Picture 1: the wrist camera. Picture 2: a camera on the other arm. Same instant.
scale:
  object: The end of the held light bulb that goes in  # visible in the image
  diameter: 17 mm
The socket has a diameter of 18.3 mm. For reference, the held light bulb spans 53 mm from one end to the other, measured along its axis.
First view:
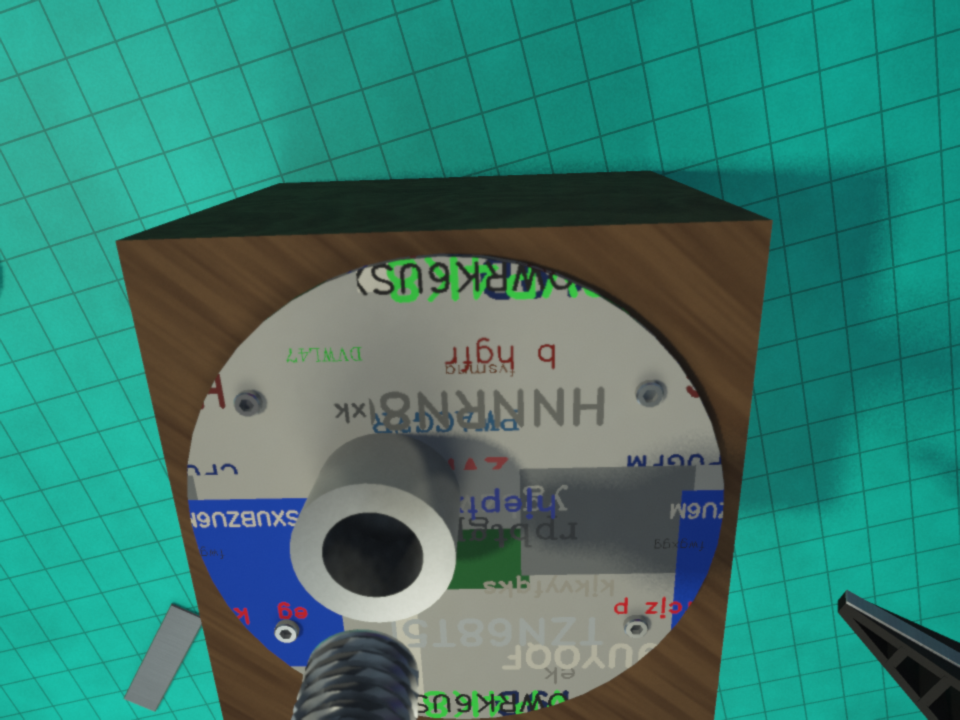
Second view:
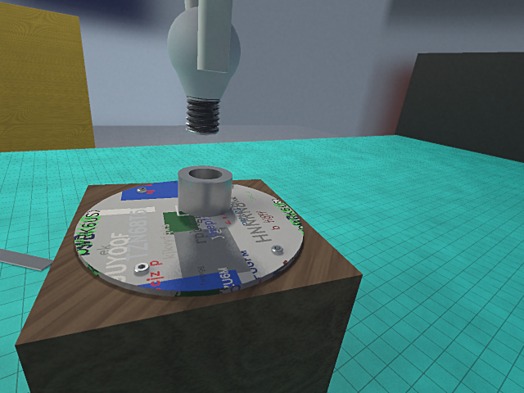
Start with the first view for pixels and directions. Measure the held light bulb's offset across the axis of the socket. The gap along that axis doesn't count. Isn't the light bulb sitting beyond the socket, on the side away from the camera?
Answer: Yes
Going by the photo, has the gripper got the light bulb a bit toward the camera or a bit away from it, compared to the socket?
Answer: A bit away from the camera, 1.9 mm.
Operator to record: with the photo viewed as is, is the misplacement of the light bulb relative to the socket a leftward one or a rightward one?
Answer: Rightward
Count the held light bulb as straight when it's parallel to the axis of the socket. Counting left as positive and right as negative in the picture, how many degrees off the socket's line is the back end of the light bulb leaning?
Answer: -3.1°
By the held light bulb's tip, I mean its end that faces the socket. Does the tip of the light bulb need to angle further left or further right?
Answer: Further right
